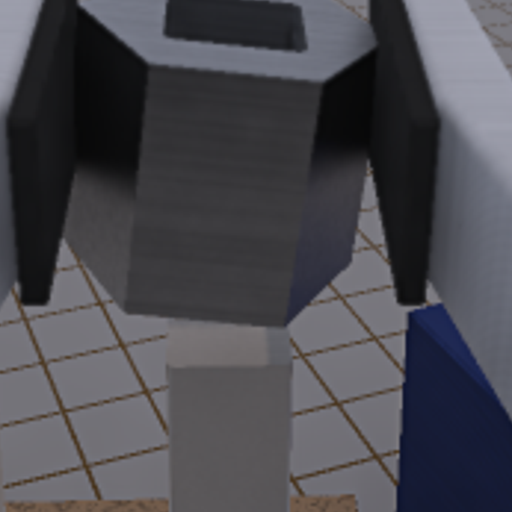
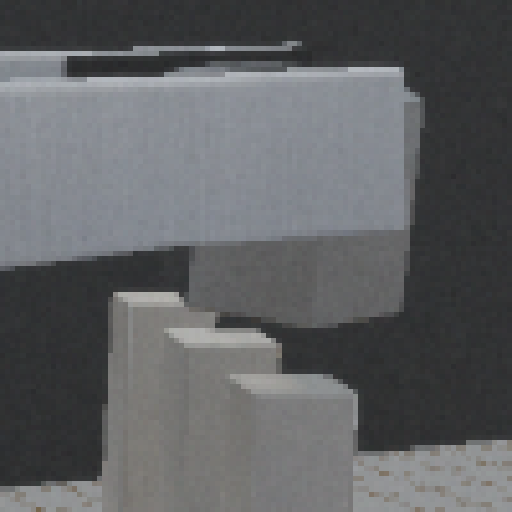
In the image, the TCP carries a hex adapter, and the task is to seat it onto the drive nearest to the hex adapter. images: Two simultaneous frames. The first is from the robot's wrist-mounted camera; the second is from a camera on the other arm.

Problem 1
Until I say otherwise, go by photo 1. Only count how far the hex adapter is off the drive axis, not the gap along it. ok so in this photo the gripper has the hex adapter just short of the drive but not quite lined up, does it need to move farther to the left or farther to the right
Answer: farther to the right
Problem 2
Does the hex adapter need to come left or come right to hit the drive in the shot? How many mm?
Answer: Right, 2.2 mm
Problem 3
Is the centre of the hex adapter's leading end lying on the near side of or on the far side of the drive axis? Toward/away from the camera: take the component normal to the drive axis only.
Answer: near side
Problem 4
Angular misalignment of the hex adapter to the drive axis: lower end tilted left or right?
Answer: left
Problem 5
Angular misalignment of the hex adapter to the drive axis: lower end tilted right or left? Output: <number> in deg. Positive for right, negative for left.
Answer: -7
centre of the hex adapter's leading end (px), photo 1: (205, 251)
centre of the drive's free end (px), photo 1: (228, 329)
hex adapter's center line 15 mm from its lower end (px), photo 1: (222, 116)
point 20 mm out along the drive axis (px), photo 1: (227, 158)
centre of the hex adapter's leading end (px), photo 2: (279, 293)
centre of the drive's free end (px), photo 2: (292, 385)
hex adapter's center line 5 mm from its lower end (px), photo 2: (283, 252)
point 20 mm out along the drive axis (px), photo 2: (301, 214)
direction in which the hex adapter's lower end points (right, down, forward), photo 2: [-0.08, 0.97, 0.21]
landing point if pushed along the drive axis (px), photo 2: (274, 381)
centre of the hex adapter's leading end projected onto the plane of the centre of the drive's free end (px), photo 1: (206, 338)
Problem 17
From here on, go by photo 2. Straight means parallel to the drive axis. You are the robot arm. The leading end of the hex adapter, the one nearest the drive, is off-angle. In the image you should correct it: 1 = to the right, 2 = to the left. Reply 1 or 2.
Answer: 1
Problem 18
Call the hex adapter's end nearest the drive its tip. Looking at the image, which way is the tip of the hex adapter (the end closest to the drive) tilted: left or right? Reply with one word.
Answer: left
